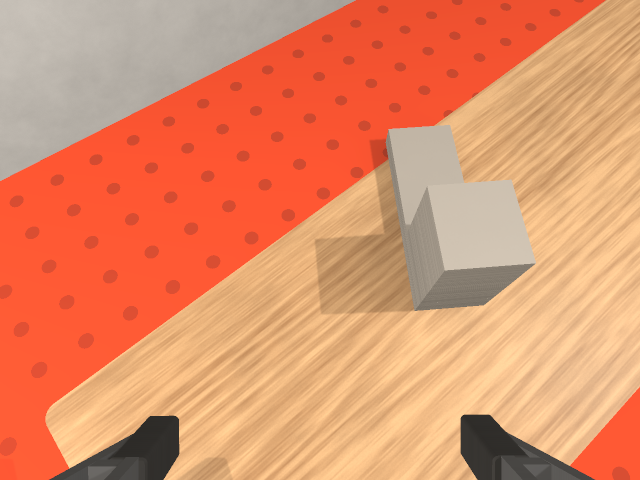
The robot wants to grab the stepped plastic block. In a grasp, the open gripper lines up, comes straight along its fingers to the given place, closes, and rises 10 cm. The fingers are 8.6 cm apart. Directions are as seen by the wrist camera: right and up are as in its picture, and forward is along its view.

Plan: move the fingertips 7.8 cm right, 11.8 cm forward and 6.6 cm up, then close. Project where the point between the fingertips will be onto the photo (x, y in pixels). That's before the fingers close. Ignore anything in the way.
(456, 229)

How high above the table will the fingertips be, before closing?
3.7 cm

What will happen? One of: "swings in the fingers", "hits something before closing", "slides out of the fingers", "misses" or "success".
success
